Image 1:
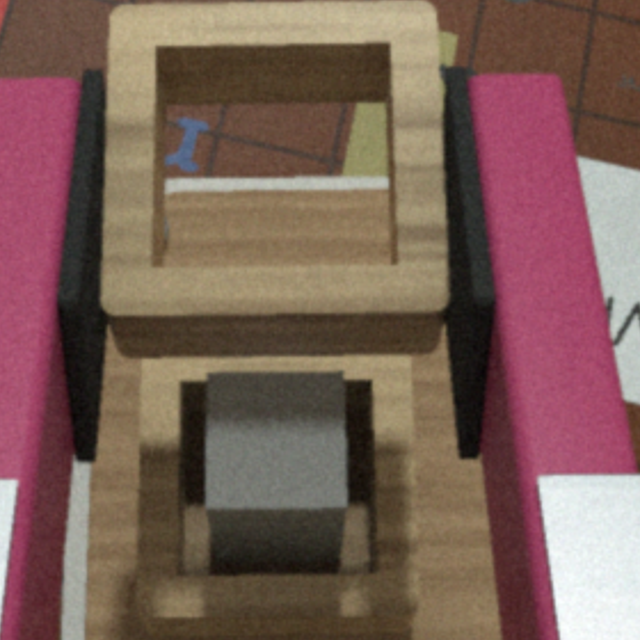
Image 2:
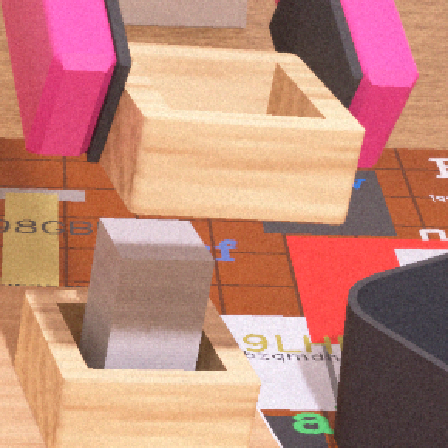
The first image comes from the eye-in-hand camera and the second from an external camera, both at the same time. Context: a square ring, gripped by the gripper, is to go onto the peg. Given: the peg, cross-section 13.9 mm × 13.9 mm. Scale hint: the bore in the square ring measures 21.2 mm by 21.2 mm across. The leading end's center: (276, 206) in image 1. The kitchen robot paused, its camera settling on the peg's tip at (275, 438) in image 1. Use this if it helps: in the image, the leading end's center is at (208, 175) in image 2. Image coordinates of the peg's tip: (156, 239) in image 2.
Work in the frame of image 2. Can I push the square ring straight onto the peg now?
Not yet. Move the square ring 5.6 mm left and 17.1 mm away from the camera. Then push it straight on.
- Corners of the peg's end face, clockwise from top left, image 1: (206, 372), (344, 370), (347, 507), (205, 509)
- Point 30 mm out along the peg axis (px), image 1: (273, 351)
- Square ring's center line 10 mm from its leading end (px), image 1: (274, 165)
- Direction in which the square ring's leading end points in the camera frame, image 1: [0.02, 0.39, 0.92]
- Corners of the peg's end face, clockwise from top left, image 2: (99, 217), (189, 220), (215, 261), (122, 258)
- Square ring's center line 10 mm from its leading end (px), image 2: (221, 106)
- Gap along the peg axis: 17.8 mm
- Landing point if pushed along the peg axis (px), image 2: (187, 293)
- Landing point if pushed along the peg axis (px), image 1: (278, 268)
